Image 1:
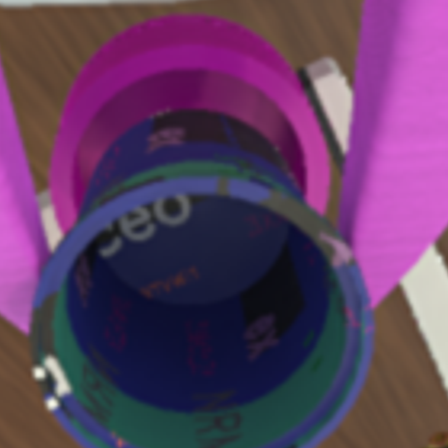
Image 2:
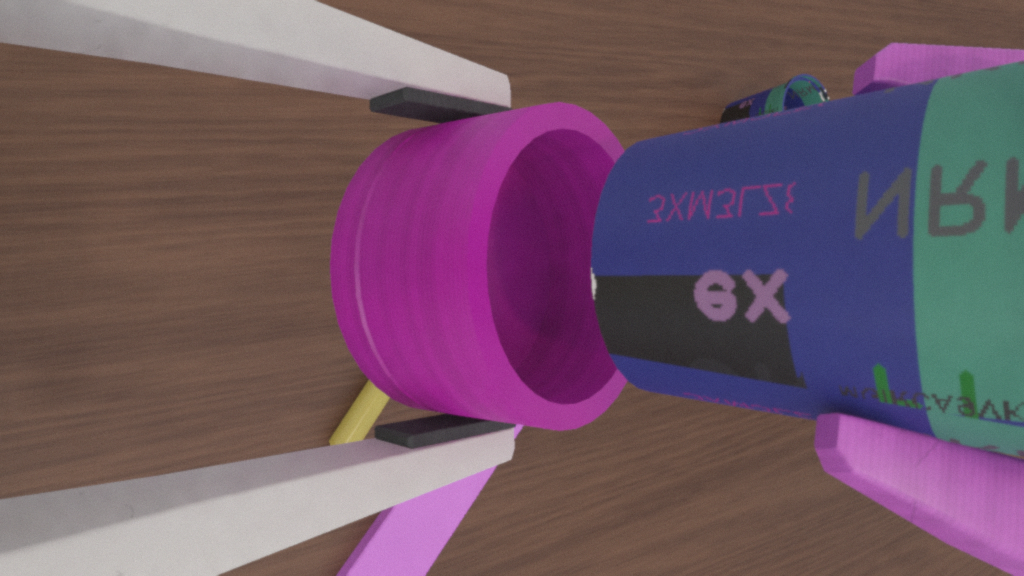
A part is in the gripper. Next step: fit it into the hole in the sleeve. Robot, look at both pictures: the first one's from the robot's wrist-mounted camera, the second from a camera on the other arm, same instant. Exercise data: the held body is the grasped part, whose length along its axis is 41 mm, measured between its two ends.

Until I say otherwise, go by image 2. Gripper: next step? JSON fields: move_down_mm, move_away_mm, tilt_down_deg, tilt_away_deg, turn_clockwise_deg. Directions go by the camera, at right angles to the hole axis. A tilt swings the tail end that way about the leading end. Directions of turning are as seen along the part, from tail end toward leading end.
{"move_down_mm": 0.0, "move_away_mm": 0.0, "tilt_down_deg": 0, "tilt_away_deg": 0, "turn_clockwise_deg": 0}

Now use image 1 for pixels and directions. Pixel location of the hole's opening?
[188, 185]

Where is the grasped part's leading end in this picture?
[190, 212]

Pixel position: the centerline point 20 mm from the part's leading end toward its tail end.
[195, 266]

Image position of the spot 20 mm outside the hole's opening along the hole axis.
[192, 233]

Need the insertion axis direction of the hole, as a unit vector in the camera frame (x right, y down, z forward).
[0.02, -0.42, 0.91]

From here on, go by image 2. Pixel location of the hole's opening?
[575, 267]

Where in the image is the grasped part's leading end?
[658, 265]

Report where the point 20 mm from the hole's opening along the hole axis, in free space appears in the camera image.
[726, 264]

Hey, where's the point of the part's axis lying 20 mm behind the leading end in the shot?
[838, 262]

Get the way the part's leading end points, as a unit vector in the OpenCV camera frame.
[-0.78, 0.00, 0.63]

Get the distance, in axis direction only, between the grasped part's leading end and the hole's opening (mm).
11.7

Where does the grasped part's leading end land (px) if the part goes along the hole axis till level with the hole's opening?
[575, 267]

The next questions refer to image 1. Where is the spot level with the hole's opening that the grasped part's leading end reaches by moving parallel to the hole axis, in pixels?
[188, 185]

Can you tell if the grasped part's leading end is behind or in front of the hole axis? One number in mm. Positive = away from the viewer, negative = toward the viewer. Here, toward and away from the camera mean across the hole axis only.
0.0

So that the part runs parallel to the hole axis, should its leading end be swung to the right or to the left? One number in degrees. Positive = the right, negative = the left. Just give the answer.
0
